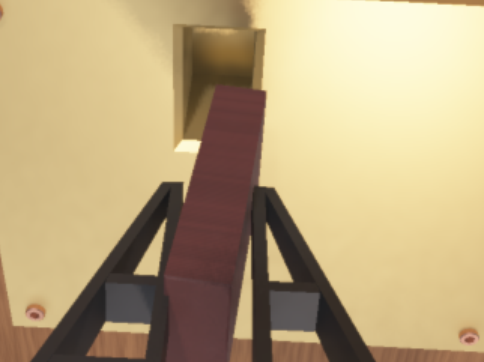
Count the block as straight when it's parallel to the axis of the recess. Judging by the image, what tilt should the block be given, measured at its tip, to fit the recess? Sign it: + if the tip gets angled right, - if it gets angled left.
-5.7°
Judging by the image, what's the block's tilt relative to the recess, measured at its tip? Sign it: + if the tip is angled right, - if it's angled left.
5.7°
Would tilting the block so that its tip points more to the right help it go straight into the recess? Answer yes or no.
no
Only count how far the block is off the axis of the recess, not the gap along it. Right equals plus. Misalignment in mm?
4 mm
